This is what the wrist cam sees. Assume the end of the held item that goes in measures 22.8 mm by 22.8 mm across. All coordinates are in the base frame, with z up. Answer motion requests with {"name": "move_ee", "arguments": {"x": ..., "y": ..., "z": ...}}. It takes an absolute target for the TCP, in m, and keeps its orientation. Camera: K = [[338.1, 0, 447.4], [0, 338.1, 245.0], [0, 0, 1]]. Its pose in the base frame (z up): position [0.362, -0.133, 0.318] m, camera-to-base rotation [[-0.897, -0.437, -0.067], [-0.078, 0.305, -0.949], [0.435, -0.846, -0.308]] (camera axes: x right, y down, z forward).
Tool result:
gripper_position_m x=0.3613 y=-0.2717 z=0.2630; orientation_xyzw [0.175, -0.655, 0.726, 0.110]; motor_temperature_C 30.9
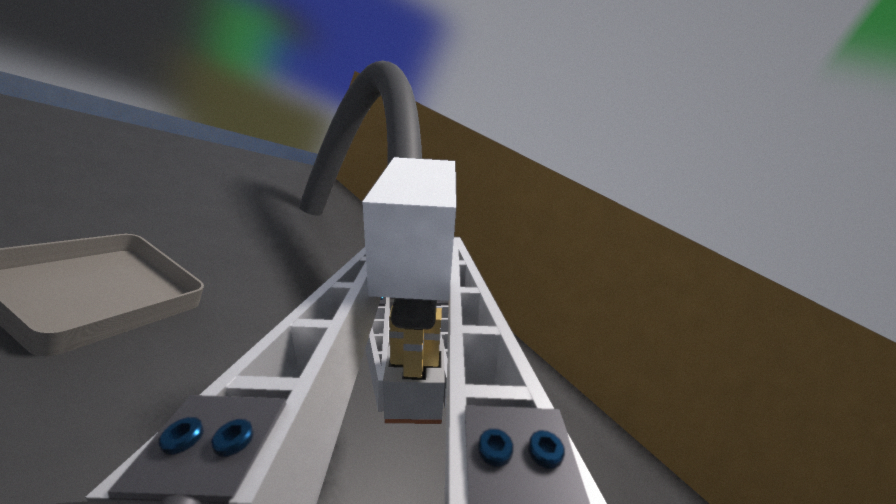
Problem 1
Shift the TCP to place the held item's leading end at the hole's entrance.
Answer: {"name": "move_ee", "arguments": {"x": 0.3604, "y": -0.2769, "z": 0.2593}}
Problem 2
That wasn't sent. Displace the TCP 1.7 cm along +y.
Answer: {"name": "move_ee", "arguments": {"x": 0.3613, "y": -0.2547, "z": 0.2630}}
